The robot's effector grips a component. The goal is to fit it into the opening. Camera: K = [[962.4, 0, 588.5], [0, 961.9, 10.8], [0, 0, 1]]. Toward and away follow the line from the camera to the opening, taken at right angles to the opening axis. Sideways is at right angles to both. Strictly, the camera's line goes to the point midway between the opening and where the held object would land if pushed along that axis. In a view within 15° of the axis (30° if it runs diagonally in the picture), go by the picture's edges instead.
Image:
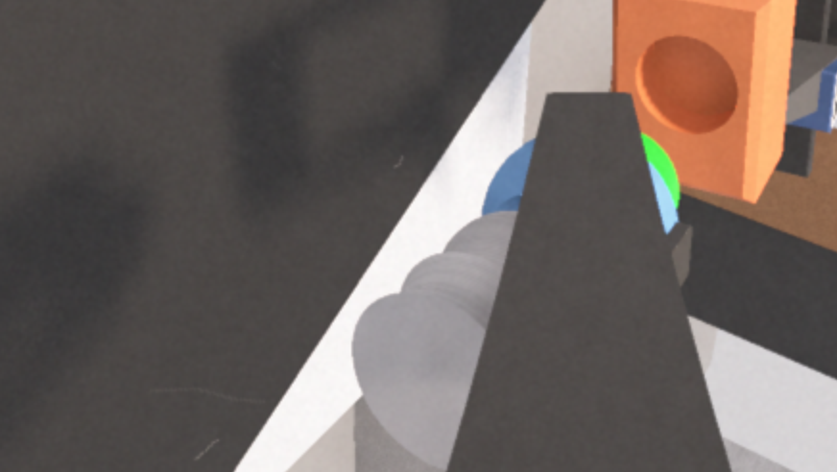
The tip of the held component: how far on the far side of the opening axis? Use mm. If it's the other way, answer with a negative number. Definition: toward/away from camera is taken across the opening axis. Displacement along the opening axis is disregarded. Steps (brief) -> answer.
Tip at (624, 178), opening at (685, 85)
Gap along the axis ≈ 26.8 mm
Pushed straight in, it lands at (680, 108)
Its miss has a component of 20.8 px to the far side
Scale that way ≈ 4.43 px/mm
Offset = 20.8 / 4.43 = 4.7 mm
Final answer: 4.7
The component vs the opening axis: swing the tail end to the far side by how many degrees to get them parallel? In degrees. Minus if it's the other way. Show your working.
If it were straight, the component would be seen about 39° from end-on
It's seen about 35° from end-on
Its tail end leans 39 - 35 = 4° to the near side, so its tip points to the far side
Final answer: 4
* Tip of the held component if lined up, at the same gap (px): (629, 154)
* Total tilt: 5 degrees
